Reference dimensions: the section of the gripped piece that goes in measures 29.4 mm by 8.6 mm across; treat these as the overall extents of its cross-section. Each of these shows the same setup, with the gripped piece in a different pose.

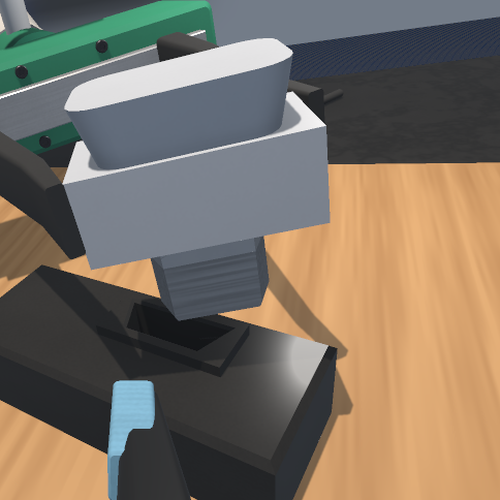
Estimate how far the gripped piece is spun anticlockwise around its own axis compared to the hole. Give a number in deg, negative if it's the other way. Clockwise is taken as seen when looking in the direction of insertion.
34

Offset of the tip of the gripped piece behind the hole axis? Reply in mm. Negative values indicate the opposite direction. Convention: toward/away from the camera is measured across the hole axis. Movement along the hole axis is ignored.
-8.3

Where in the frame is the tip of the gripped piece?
[217, 304]

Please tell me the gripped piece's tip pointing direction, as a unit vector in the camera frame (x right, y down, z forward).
[0.23, 0.82, 0.53]

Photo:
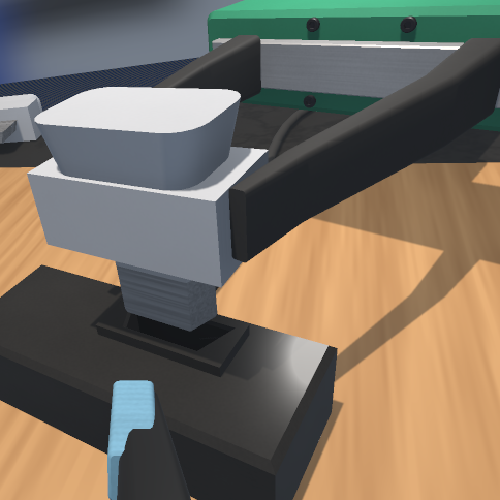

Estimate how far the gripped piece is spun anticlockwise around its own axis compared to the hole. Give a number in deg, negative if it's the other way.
0

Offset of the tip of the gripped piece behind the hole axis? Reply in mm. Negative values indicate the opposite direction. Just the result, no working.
0.3

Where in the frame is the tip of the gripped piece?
[165, 312]

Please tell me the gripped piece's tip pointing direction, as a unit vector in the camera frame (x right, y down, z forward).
[0.15, 0.81, 0.56]

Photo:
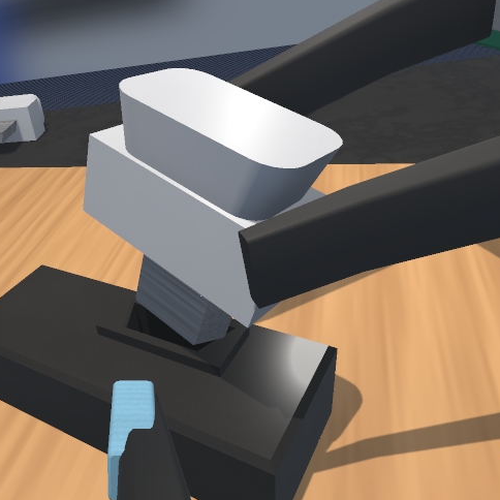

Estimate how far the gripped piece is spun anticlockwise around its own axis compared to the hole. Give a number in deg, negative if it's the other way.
-11

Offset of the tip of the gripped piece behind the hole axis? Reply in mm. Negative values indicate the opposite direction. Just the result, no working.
-4.1

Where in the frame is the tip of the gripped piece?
[173, 315]

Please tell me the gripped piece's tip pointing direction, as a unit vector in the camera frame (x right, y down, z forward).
[-0.13, 0.75, 0.64]

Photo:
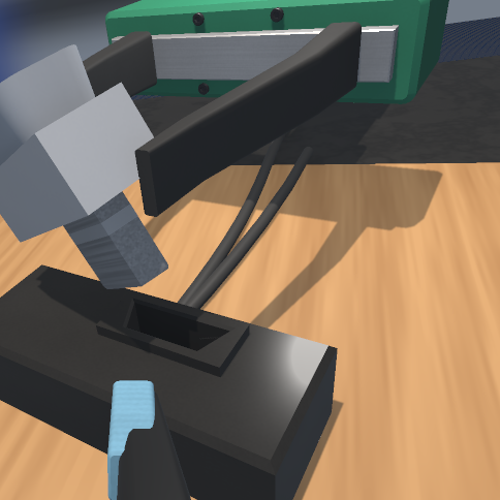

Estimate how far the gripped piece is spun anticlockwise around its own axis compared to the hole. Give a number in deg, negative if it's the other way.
-14

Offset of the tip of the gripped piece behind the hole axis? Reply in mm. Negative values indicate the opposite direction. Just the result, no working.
7.4

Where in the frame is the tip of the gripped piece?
[133, 279]

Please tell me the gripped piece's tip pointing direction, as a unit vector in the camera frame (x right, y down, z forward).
[0.53, 0.81, 0.24]

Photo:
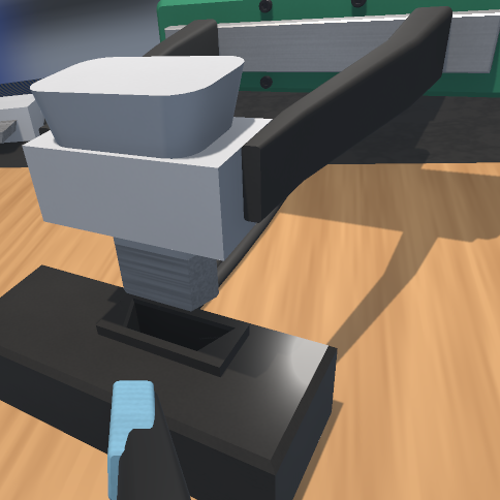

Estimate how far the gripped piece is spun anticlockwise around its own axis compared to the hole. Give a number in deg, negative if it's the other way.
0

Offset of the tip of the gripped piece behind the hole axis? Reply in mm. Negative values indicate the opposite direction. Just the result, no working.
0.0

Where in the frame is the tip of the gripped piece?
[165, 293]

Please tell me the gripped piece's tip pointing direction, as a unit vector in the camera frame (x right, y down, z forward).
[0.15, 0.81, 0.56]

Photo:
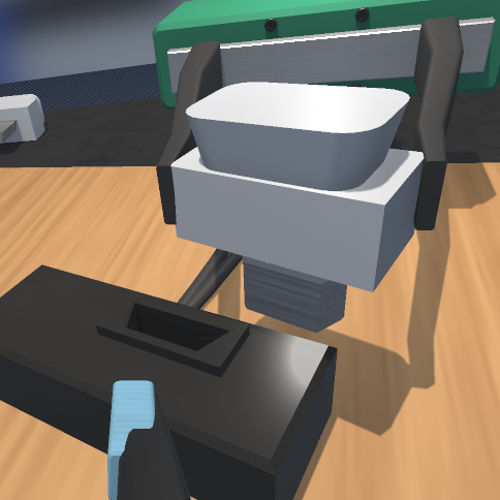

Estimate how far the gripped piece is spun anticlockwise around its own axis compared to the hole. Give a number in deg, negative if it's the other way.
-6

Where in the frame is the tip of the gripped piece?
[286, 312]

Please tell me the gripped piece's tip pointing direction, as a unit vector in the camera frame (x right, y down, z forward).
[0.15, 0.81, 0.56]

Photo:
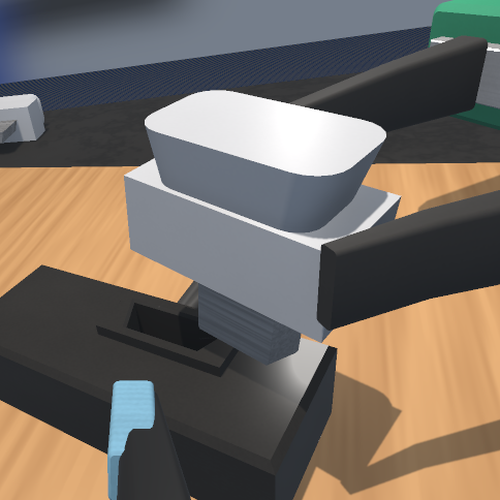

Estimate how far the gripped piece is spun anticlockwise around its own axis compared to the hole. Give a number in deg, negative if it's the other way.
-9

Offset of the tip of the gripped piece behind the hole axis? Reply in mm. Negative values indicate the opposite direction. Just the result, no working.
-10.0

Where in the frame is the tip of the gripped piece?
[240, 337]

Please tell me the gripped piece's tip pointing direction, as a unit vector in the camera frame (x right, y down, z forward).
[0.07, 0.78, 0.62]

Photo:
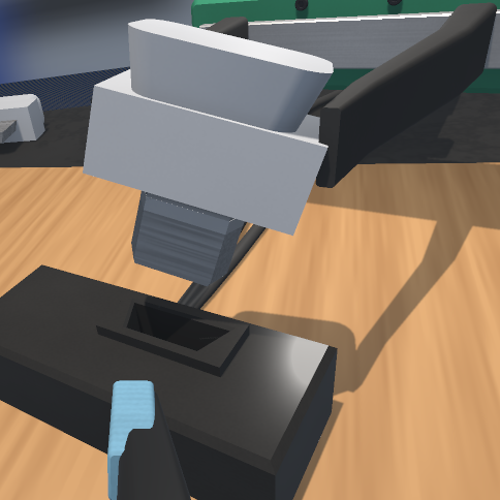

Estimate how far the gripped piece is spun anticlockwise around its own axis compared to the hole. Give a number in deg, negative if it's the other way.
16

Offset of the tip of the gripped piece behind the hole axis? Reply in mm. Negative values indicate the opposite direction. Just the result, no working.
5.5

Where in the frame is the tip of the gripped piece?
[173, 267]

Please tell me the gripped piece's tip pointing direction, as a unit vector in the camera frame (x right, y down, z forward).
[-0.18, 0.83, 0.53]
